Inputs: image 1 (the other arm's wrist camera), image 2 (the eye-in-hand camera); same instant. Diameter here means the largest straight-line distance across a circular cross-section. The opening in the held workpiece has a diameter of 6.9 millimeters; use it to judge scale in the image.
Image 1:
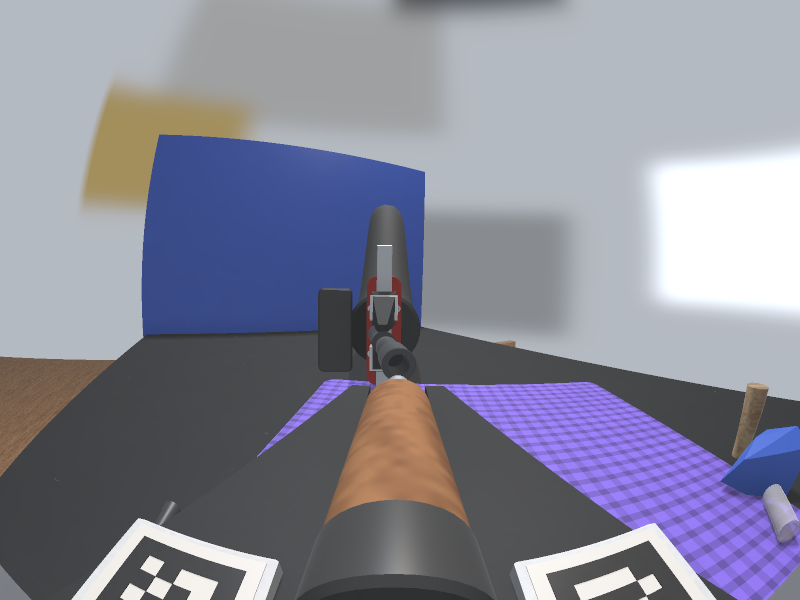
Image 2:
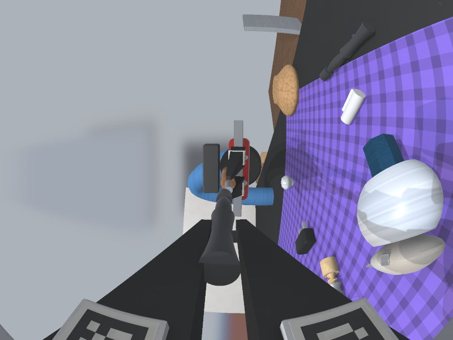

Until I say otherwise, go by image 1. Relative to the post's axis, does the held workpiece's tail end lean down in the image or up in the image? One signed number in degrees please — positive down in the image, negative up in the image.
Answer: -0.8

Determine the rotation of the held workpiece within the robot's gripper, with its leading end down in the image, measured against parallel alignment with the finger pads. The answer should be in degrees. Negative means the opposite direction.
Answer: 1.1

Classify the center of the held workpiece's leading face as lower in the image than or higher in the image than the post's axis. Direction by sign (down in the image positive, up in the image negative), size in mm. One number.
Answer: -3.7

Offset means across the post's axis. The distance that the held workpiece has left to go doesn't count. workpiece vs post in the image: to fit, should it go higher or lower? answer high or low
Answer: low

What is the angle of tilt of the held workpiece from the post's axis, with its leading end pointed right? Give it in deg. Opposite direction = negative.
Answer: 7.7

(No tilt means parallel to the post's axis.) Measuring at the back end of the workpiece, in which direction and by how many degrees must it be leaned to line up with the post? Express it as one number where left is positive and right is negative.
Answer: -7.7°
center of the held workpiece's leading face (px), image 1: (399, 365)
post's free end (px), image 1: (397, 386)
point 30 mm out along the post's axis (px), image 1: (398, 366)
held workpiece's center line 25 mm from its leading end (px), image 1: (390, 352)
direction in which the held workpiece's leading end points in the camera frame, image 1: [0.14, -0.01, -0.99]
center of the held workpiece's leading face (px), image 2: (224, 195)
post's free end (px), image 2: (228, 190)
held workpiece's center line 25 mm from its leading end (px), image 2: (223, 203)
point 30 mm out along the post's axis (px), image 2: (229, 203)
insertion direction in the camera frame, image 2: [-0.01, -0.19, 0.98]
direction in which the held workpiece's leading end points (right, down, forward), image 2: [0.00, -0.06, 1.00]
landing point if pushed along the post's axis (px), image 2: (224, 190)
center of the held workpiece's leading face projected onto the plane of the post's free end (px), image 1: (399, 373)
